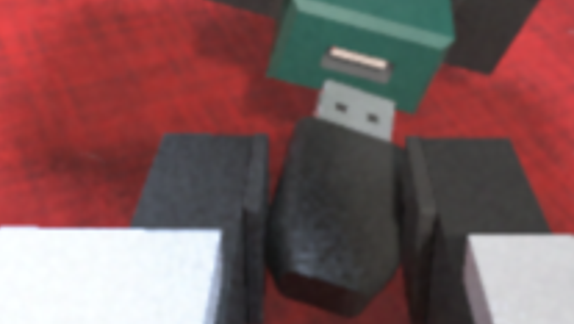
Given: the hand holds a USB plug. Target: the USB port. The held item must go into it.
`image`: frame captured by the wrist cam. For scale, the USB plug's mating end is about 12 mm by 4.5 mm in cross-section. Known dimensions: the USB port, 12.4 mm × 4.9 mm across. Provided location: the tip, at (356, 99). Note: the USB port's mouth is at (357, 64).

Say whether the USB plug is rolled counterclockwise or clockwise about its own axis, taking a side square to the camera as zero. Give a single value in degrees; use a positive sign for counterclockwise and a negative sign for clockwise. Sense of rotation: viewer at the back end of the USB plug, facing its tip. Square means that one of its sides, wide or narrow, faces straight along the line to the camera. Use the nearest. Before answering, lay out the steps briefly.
Across its tip, its midline runs from (322, 87) to (390, 111)
Square to the camera, that would run from (320, 93) to (392, 106)
So it's rolled about 12° clockwise
Final answer: -12

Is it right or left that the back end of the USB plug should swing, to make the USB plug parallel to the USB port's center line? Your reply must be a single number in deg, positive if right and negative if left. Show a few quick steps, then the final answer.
Tip at (356, 99)
30 mm back along its center line: (331, 242)
If it were straight, that would be at (351, 249)
The difference has a component of 20.1 px left
At about 7.4 px/mm, that's 20.1 / 7.4 = 2.7 mm
Its back end leans asin(2.7 / 30) = 5° that way, so its tip points right
Final answer: 5

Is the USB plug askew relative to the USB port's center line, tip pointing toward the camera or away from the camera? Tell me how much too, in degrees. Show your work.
If it were straight, the USB plug would be seen about 43° from end-on
It's seen about 41° from end-on
Its back end leans 43 - 41 = 2° toward the camera, so its tip points away from the camera
Final answer: 2 degrees away

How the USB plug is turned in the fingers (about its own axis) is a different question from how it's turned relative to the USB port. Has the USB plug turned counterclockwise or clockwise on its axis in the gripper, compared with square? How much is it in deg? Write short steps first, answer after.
Across its tip, its midline runs from (322, 87) to (390, 111)
Square in the fingers, that would run from (320, 95) to (392, 103)
So it's rolled about 17° clockwise
Final answer: 17 degrees clockwise

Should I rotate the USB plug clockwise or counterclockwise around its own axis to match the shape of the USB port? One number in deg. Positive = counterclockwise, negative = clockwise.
1
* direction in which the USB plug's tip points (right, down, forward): [0.15, -0.60, 0.79]
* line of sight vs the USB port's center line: 40 degrees
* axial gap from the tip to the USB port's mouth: 9.0 mm
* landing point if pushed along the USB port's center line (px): (357, 64)
